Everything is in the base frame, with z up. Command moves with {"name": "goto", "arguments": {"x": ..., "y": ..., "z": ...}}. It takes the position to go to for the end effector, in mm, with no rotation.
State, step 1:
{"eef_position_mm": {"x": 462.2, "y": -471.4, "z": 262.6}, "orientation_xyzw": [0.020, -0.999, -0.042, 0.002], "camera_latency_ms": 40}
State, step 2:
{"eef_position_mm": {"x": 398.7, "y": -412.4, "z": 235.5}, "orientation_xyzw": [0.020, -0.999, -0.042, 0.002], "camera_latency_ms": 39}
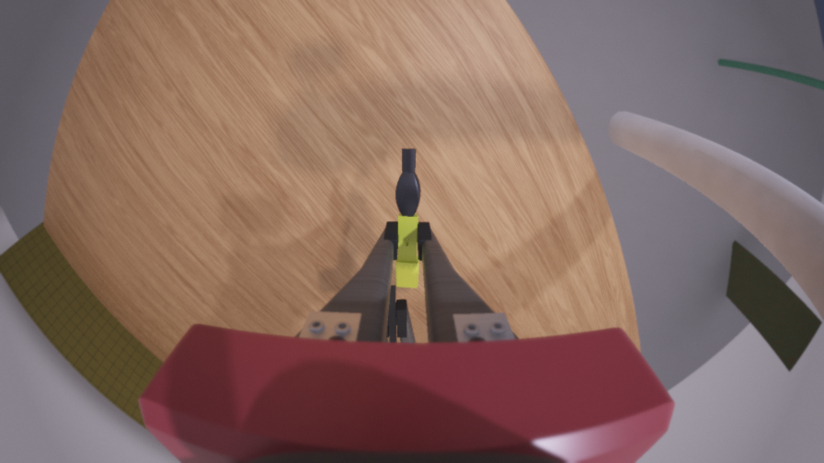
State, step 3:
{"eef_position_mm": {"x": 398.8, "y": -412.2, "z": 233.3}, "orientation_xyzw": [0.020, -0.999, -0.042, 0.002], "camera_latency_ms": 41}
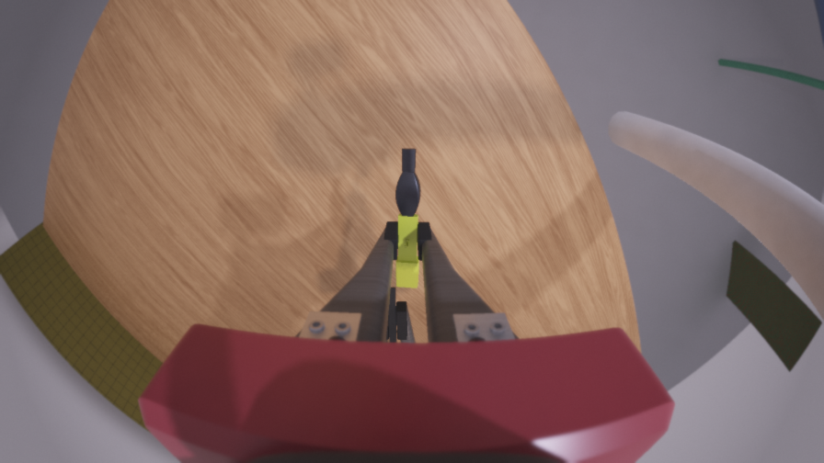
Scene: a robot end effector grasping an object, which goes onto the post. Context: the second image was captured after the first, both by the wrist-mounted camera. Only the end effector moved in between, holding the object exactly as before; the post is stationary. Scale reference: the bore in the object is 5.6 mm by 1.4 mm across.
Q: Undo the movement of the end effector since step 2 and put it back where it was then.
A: {"name": "goto", "arguments": {"x": 398.7, "y": -412.4, "z": 235.5}}
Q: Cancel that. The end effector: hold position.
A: {"name": "goto", "arguments": {"x": 398.8, "y": -412.2, "z": 233.3}}
